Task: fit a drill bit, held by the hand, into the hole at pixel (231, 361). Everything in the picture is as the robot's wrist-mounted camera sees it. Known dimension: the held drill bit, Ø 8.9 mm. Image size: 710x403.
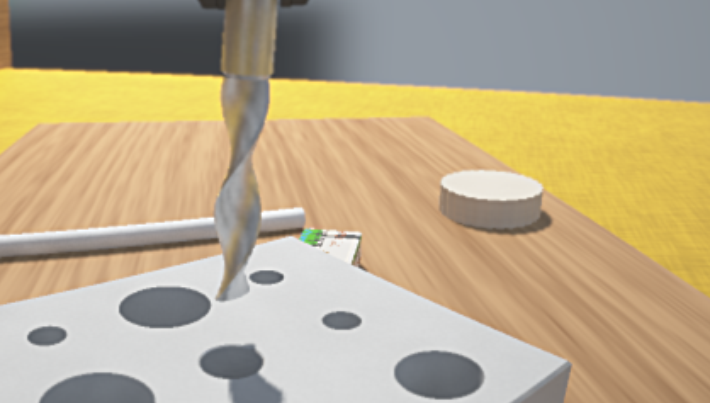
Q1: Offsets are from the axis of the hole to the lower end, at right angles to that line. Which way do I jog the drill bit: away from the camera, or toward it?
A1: toward
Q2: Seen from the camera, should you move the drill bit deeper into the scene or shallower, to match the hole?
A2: Shallower
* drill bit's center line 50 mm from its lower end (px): [249, 32]
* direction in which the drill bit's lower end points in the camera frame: [-0.07, 0.98, 0.19]
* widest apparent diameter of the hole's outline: 64 px
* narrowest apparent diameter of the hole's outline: 33 px
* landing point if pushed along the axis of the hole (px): [233, 334]
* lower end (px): [232, 293]
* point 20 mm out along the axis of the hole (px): [228, 263]
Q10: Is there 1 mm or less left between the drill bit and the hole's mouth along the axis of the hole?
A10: no
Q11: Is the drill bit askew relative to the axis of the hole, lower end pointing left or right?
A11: left
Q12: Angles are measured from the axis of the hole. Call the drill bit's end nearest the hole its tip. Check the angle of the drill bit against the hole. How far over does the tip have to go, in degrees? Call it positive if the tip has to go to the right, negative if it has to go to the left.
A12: +4°
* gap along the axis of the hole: 9.2 mm
